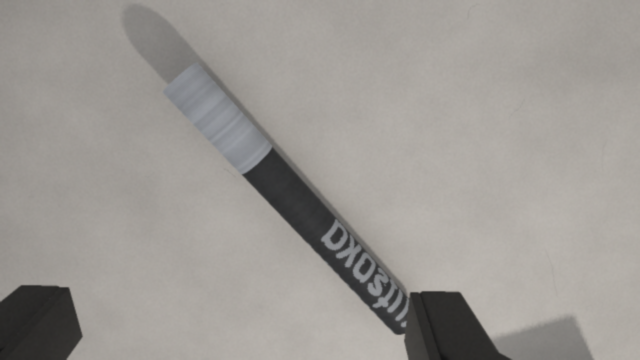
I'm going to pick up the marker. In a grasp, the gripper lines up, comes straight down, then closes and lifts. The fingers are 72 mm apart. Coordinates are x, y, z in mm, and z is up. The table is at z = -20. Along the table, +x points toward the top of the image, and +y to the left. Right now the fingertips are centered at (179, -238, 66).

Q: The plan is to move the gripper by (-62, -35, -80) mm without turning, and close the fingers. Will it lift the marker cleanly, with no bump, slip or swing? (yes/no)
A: yes
